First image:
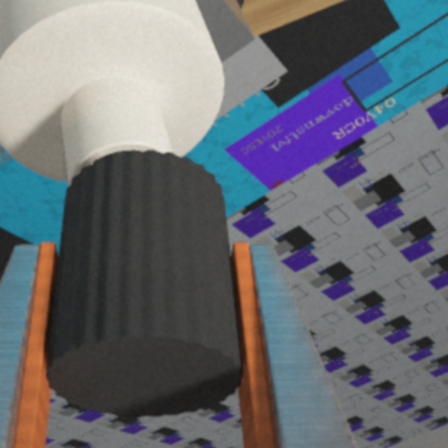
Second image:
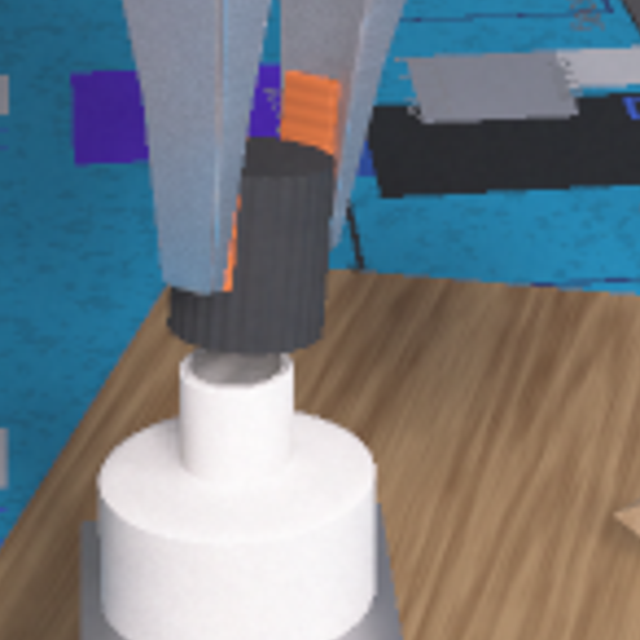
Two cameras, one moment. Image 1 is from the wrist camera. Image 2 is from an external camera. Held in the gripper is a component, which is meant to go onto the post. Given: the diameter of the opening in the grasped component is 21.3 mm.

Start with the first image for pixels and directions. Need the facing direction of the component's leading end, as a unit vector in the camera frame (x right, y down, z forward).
[0.00, -0.75, 0.66]
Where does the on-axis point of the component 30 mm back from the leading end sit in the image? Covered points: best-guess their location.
(144, 374)
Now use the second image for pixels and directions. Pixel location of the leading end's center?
(245, 330)
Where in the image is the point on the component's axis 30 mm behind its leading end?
(258, 162)
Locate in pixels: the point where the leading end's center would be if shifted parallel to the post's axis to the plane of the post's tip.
(245, 375)
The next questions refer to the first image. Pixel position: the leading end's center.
(144, 203)
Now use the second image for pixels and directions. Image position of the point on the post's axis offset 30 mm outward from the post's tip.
(234, 208)
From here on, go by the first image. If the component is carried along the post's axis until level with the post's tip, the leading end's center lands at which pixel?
(136, 166)
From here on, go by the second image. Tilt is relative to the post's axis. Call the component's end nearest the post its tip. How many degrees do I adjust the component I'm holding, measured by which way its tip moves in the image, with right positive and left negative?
5°
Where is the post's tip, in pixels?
(236, 365)
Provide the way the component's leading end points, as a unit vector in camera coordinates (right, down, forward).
[-0.09, 0.99, 0.13]
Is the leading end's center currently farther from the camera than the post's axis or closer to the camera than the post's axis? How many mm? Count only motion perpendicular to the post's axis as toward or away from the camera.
Closer, 4.0 mm
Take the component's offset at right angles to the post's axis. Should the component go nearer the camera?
No
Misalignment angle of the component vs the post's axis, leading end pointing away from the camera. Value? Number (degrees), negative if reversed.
-9
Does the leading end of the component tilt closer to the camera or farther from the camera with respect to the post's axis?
Closer
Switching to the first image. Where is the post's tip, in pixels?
(124, 181)
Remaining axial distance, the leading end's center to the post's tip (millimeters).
8.7 mm
